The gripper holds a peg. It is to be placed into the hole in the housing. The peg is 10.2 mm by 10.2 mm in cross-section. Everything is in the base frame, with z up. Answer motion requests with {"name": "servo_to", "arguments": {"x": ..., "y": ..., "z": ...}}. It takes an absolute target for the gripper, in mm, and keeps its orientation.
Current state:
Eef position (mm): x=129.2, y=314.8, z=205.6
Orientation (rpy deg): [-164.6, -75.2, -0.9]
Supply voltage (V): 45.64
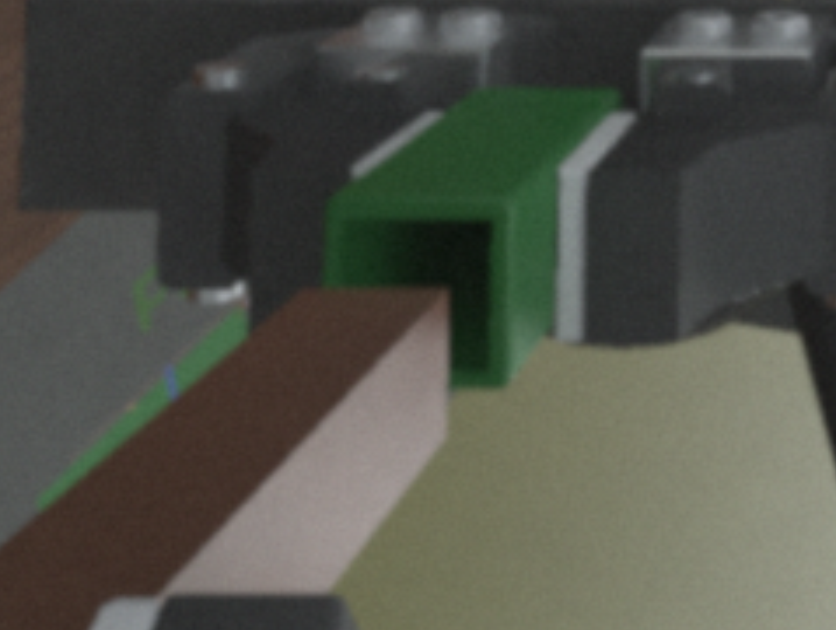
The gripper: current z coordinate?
205.6

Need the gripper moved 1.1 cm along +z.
{"name": "servo_to", "arguments": {"x": 129.2, "y": 314.8, "z": 216.6}}
